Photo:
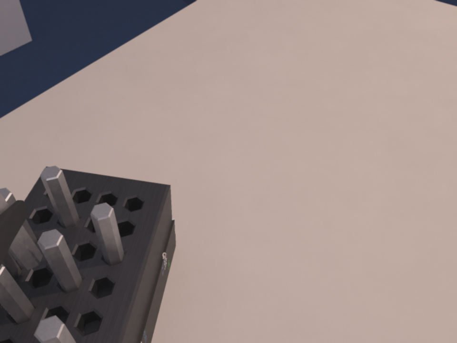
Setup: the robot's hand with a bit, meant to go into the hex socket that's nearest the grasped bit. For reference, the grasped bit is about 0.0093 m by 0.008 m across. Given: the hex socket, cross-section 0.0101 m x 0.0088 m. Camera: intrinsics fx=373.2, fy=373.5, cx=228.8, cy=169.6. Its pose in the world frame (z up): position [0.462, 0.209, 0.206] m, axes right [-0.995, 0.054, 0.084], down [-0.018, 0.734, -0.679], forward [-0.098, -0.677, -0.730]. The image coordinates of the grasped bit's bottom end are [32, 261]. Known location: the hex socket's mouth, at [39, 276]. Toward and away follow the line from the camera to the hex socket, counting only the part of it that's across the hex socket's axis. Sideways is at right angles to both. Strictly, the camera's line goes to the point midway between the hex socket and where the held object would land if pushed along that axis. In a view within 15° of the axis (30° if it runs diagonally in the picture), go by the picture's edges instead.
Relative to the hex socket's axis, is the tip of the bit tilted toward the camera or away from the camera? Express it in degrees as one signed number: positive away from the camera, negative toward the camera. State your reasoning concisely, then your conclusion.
Tip at [32, 261]
10 mm back along its center line: [22, 248]
If it were straight, that would be at [24, 248]
The difference has a component of 1.4 px away from the camera
At about 1.94 px/mm, that's 1.4 / 1.94 = 0.7 mm
Its back end leans asin(0.7 / 10) = 4° that way, so its tip points toward the camera
So: -4
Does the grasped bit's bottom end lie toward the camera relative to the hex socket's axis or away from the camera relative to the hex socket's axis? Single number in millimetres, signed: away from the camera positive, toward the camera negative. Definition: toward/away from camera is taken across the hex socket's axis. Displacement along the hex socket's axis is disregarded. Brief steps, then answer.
Tip at [32, 261], hex socket at [39, 276]
Gap along the axis ≈ 12.7 mm
Pushed straight in, it lands at [40, 275]
Its miss has a component of 0.9 px away from the camera
Scale that way ≈ 1.84 px/mm
Offset = 0.9 / 1.84 = 0.5 mm
So: 0.5
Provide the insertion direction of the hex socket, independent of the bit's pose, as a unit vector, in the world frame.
[0.00, 0.00, -1.00]
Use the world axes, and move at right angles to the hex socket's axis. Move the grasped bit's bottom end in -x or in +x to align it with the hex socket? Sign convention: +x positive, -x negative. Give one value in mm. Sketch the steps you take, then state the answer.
Move right ≈ -0.5 mm, along [-0.78, -0.63, 0.00]
Move away from the camera ≈ -0.5 mm, along [0.63, -0.78, 0.00]
x: -0.5 × -0.78 + -0.5 × 0.63 = 0.1 mm
So: 0.1
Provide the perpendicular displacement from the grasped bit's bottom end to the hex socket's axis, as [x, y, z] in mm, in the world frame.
[0.1, 0.7, 0.0]
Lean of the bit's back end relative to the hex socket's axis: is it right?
No
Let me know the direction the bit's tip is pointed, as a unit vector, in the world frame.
[-0.08, 0.02, -1.00]
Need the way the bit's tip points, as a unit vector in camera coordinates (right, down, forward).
[0.00, 0.70, 0.72]
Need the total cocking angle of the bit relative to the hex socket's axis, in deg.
5
